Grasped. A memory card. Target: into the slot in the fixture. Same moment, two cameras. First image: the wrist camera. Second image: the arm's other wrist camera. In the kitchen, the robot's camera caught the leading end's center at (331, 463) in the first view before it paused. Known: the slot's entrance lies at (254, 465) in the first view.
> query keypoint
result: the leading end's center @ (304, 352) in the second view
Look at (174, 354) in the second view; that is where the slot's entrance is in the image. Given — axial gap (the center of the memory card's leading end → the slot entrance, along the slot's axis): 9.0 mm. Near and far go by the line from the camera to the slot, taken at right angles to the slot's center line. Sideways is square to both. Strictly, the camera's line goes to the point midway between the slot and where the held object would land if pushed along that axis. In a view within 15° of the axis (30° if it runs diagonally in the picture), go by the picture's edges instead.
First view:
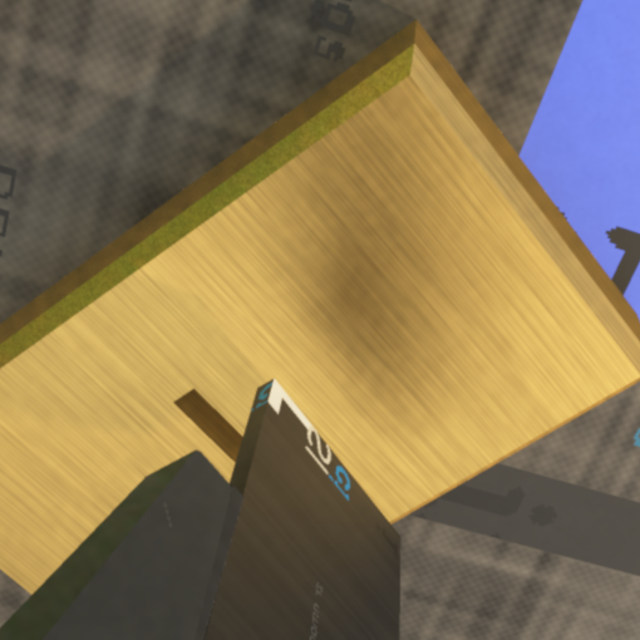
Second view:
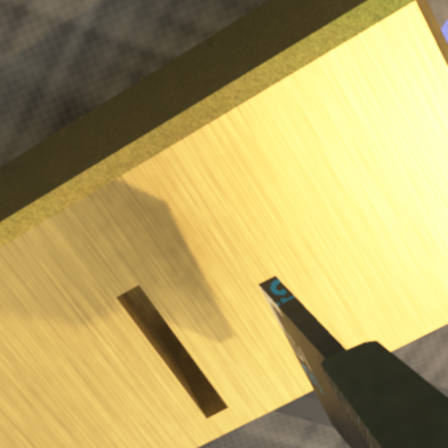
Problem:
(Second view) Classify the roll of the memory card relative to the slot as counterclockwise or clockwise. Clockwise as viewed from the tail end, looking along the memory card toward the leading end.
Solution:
clockwise
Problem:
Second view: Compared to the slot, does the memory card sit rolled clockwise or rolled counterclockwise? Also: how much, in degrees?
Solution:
clockwise, 5 degrees
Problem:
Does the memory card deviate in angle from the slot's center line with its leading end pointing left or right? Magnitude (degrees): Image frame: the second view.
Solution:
left, 3 degrees
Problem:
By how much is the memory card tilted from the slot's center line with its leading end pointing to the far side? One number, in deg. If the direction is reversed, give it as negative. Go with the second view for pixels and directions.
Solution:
1
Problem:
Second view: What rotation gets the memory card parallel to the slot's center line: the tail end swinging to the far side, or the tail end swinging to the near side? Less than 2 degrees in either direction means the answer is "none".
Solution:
none
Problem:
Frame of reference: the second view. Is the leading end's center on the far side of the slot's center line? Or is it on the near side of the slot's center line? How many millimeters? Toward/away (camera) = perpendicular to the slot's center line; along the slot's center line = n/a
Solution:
near side, 0.7 mm
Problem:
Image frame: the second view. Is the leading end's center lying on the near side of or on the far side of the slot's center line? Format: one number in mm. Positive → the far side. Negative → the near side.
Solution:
-0.7
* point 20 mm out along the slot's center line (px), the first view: (214, 610)
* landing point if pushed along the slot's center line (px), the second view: (266, 303)
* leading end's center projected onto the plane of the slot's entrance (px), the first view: (340, 408)
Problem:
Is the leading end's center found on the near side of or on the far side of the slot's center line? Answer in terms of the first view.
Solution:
near side
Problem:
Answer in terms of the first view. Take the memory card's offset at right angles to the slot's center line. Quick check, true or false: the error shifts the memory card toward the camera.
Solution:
True
